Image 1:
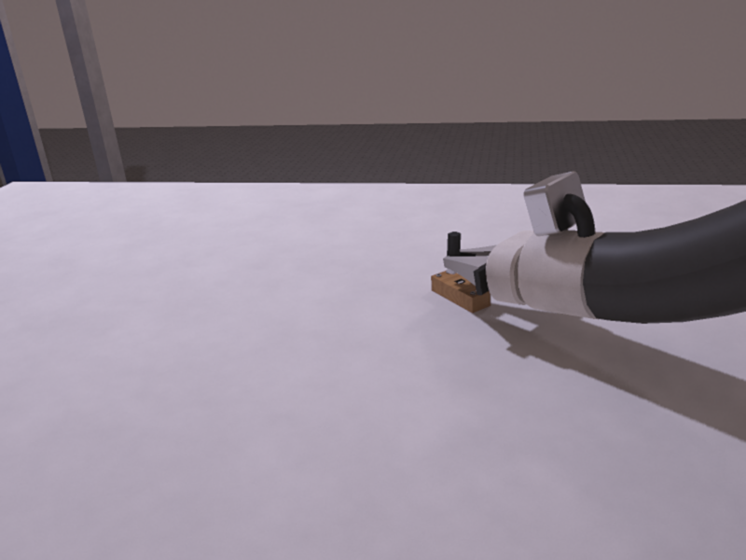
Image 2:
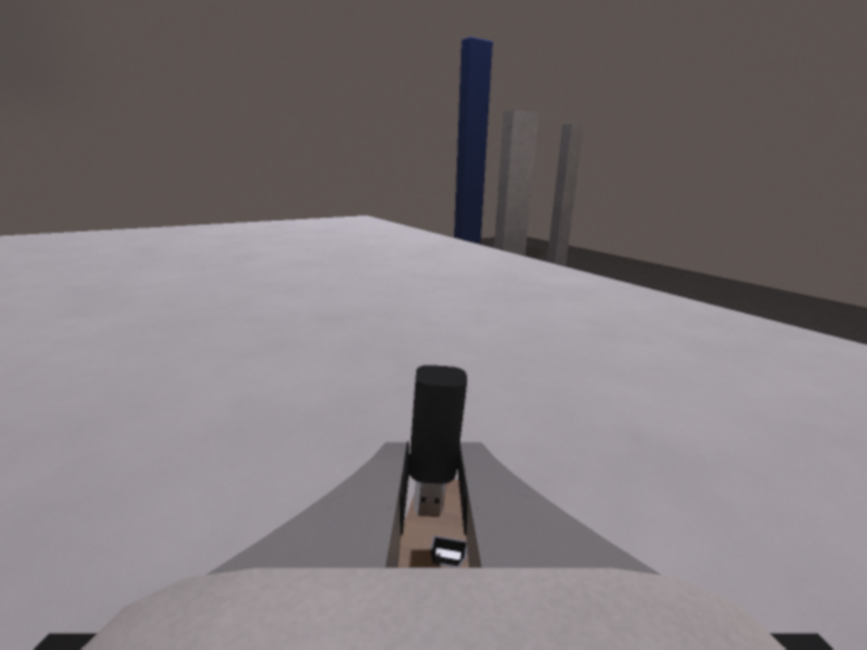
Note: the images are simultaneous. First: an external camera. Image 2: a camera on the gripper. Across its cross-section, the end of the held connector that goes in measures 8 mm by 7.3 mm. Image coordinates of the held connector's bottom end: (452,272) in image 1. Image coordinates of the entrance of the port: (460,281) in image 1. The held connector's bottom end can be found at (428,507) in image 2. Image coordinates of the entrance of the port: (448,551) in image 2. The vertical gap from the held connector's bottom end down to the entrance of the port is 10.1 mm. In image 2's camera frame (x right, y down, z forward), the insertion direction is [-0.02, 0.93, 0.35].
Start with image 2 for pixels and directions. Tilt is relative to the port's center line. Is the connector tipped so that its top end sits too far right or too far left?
right
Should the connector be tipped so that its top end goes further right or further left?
left
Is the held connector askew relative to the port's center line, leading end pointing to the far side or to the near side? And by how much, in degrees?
0 degrees
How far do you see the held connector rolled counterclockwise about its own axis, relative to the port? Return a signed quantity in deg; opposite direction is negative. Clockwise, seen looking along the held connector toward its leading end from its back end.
11
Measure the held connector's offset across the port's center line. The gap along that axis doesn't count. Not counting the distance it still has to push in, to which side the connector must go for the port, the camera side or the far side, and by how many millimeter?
To the camera side, 4.9 mm.
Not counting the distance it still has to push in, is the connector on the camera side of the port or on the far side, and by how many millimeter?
On the far side, 4.9 mm.
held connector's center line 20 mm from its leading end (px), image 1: (453,253)
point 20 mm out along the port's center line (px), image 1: (460,262)
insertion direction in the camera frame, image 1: [0.06, 0.89, 0.45]
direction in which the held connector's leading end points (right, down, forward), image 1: [0.01, 0.91, 0.42]
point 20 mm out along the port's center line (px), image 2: (451,491)
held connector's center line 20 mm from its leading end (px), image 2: (434,444)
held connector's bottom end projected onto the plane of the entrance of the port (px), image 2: (427,535)
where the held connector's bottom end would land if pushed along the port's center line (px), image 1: (452,281)
